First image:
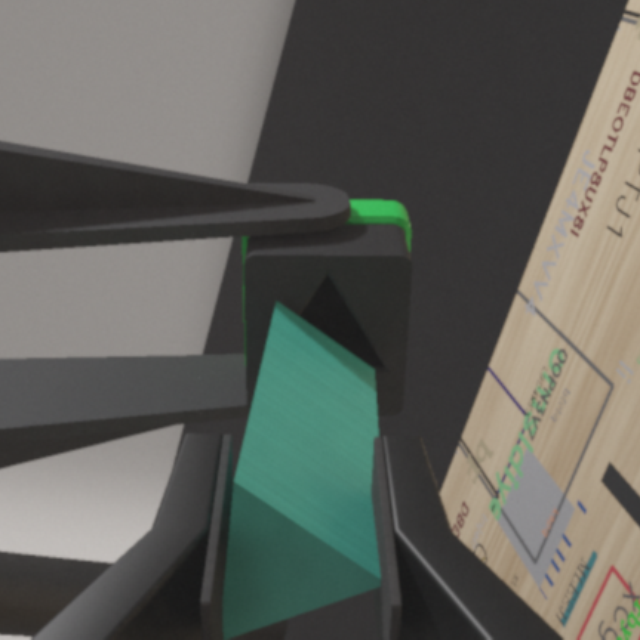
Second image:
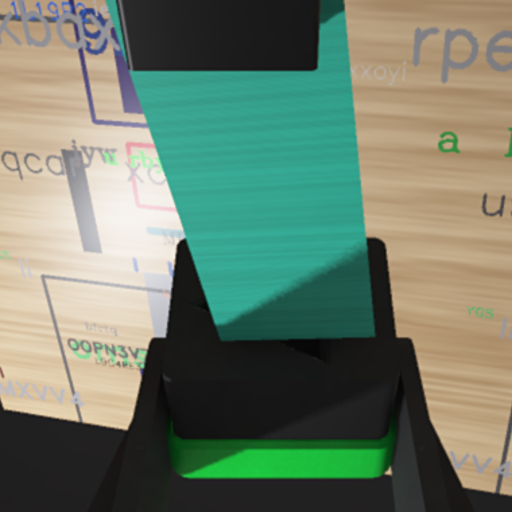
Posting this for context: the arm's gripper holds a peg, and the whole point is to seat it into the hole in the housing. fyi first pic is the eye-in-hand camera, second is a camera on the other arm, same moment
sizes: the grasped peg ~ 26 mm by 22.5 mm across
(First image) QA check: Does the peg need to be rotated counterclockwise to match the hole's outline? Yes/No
No

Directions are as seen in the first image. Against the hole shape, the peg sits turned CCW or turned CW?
CCW

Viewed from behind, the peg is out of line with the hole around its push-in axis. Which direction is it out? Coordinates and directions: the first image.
Counterclockwise

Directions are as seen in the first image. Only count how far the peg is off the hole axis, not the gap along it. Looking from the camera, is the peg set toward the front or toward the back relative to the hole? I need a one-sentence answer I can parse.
It is set toward the back.

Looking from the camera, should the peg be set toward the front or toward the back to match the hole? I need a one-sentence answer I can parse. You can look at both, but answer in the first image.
It should be set toward the front.

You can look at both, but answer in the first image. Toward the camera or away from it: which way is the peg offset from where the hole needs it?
Away

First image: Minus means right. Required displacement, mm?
-4.7 mm

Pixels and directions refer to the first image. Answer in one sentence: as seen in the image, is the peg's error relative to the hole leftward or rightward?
Its error is leftward.

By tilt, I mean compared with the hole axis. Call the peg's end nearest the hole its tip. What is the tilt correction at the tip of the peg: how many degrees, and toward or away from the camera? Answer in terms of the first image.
8.8° toward the camera

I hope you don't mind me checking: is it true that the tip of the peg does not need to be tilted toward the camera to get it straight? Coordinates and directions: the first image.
No

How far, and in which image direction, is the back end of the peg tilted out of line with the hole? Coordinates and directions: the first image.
2.3° to the left

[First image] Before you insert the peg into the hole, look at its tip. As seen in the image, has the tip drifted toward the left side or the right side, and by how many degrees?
The right side, 2.3 degrees
